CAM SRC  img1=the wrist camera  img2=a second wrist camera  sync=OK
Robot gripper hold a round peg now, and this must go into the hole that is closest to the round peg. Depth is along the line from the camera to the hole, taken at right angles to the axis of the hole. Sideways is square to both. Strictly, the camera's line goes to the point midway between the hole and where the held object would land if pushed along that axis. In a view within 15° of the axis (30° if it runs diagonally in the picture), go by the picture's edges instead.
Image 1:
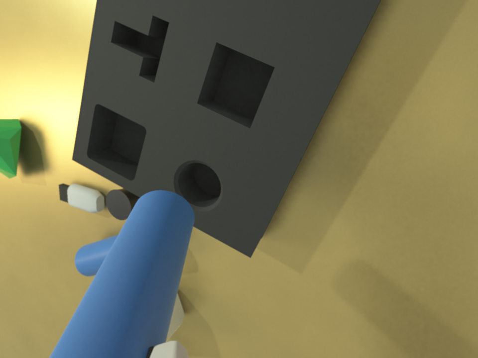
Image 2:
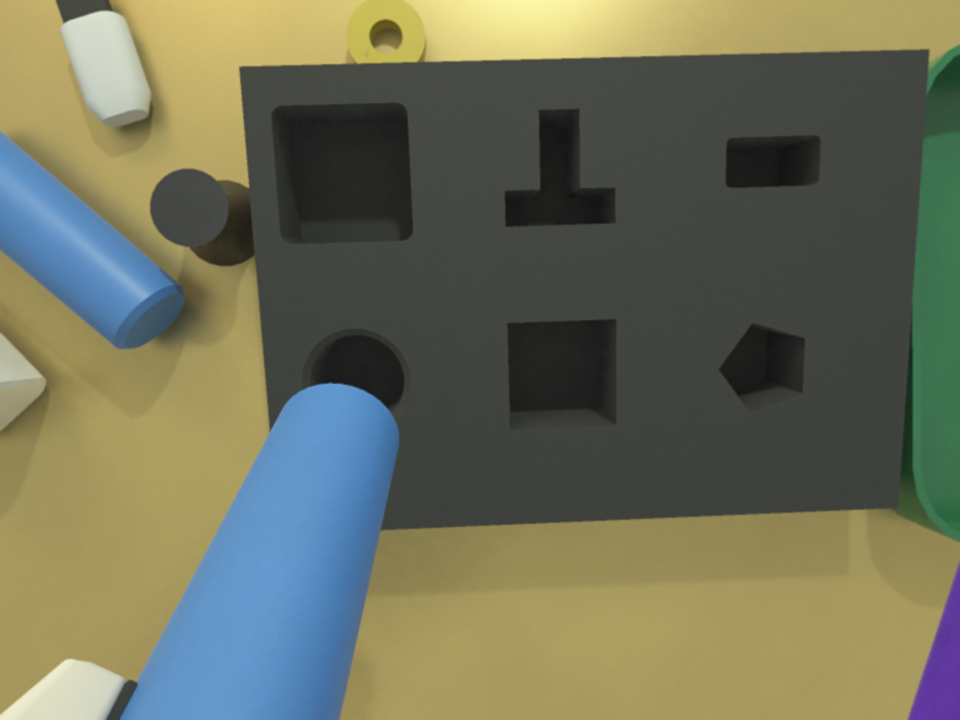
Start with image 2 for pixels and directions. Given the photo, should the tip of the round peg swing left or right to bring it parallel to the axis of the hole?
Left
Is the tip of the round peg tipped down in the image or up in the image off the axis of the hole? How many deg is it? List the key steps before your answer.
Tip at (340, 430)
50 mm back along its center line: (270, 622)
If it were straight, that would be at (272, 521)
The difference has a component of 110.8 px down in the image
At about 6.43 px/mm, that's 110.8 / 6.43 = 17.2 mm
Its back end leans asin(17.2 / 50) = 20° that way, so its tip points up in the image
Answer: Up, 20°
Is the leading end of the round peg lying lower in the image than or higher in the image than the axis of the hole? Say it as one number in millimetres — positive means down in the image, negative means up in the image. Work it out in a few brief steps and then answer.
Tip at (340, 430), hole at (356, 382)
Gap along the axis ≈ 41.4 mm
Pushed straight in, it lands at (368, 393)
Its miss has a component of 10.7 px down in the image
Scale that way ≈ 3.43 px/mm
Offset = 10.7 / 3.43 = 3.1 mm
Answer: 3.1
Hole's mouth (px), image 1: (197, 186)
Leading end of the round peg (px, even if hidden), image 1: (165, 213)
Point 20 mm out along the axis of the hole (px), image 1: (180, 199)
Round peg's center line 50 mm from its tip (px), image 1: (128, 308)
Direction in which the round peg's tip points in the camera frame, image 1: [0.01, -0.48, 0.88]
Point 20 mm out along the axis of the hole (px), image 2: (343, 396)
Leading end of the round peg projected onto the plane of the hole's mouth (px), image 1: (204, 184)
